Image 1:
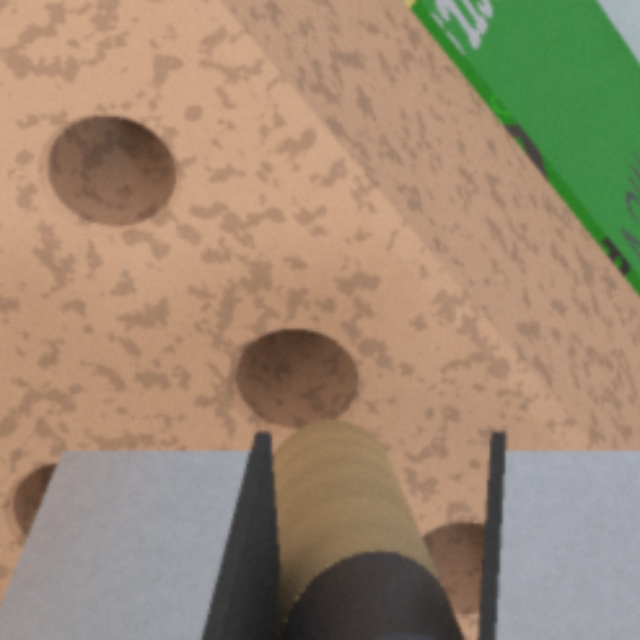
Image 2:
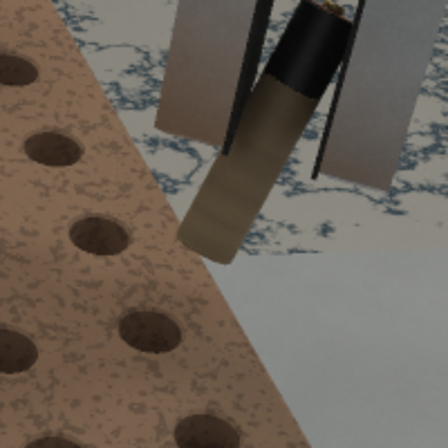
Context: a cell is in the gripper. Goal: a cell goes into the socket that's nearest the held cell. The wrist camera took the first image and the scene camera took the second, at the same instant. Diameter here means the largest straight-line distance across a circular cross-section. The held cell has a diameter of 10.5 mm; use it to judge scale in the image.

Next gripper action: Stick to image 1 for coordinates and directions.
Swing the cell's back end 7° left and 30° farther from the camera, pivoting on its tip. Shift the cell 4.3 mm left and 5.0 mm farther from the camera. Then push it straight in.
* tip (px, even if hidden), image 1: [326, 489]
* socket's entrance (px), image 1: [296, 384]
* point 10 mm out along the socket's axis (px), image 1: [276, 470]
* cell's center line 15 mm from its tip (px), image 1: [344, 555]
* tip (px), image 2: [202, 250]
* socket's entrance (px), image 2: [150, 329]
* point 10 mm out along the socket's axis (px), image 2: [160, 284]
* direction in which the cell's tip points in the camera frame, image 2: [-0.47, 0.84, 0.27]
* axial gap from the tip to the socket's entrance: 16.2 mm
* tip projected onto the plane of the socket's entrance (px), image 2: [185, 323]
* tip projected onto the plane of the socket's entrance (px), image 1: [353, 347]

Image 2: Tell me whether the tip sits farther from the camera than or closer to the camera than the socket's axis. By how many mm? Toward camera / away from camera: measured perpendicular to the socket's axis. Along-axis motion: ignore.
3.5 mm farther
